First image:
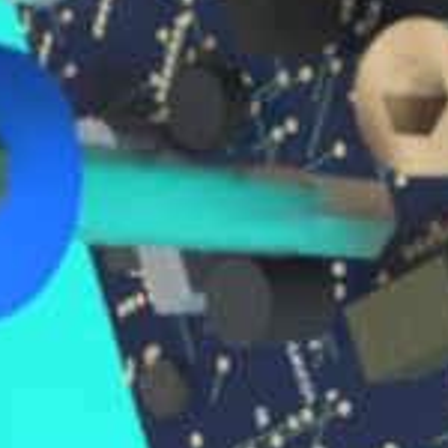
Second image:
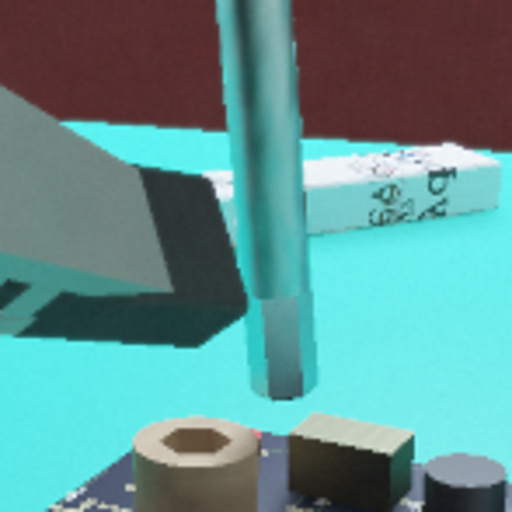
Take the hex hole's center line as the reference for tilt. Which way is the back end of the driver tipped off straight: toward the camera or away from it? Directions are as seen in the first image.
The back end is tipped toward the camera.

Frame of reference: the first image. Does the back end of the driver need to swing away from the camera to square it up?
Yes

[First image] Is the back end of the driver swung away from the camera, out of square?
No

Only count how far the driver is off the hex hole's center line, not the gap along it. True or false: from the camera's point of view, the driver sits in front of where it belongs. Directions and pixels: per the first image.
False

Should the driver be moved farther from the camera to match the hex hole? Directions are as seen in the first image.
No

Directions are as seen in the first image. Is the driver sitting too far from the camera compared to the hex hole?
Yes

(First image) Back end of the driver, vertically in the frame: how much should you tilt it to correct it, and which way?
4°, down

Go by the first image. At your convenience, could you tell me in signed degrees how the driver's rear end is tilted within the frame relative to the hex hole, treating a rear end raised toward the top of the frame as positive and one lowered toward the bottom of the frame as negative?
+4°

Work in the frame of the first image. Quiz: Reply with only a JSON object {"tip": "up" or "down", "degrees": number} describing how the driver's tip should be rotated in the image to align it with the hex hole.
{"tip": "up", "degrees": 4}

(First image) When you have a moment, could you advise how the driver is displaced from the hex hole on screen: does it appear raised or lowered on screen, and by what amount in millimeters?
Lowered, 9.0 mm
